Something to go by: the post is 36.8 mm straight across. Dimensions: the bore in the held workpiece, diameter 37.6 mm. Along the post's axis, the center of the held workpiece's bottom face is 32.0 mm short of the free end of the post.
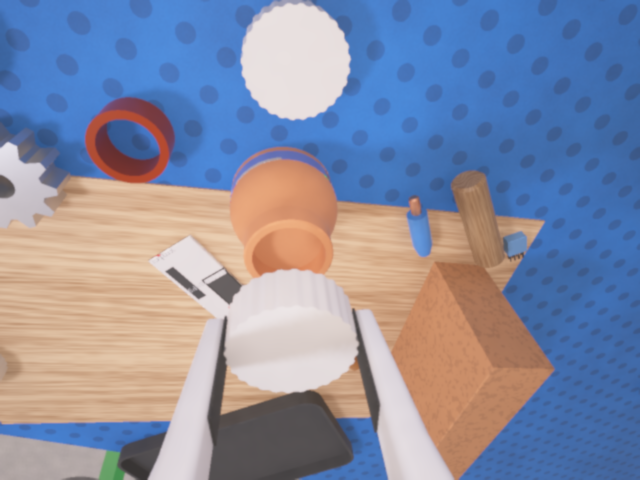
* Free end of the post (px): [289, 258]
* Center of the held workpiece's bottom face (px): [290, 315]
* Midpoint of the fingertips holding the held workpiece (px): [290, 324]
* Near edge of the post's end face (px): [285, 222]
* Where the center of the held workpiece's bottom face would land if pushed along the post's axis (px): [285, 256]
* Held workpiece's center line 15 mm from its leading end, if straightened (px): [293, 351]
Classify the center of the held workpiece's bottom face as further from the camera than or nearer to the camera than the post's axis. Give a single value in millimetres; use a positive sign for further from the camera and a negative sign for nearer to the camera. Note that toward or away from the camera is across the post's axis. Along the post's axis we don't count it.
-0.9
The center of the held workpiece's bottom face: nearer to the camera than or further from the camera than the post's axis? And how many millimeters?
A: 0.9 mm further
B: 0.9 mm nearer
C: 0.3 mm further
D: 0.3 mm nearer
B
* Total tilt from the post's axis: 2.1°
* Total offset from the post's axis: 1.9 mm
